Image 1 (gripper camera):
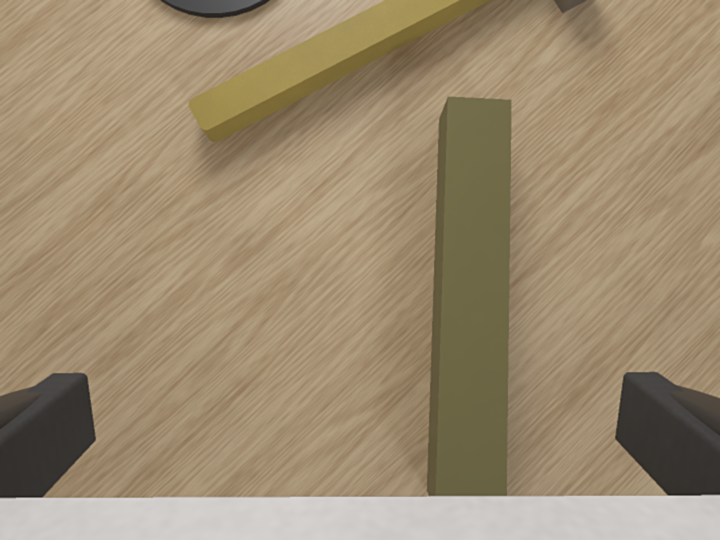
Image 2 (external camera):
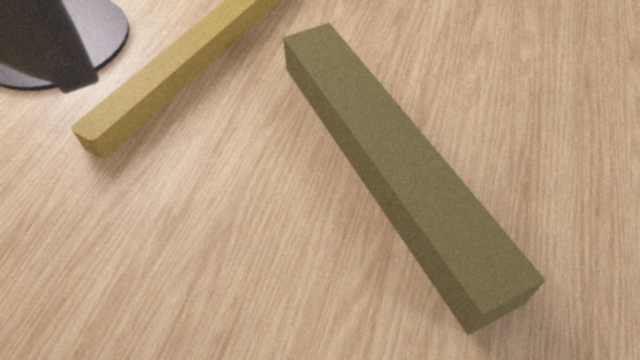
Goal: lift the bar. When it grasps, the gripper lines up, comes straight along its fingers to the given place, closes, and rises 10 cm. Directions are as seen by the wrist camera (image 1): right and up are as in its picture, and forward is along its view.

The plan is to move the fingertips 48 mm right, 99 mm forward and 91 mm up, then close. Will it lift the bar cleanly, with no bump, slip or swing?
No
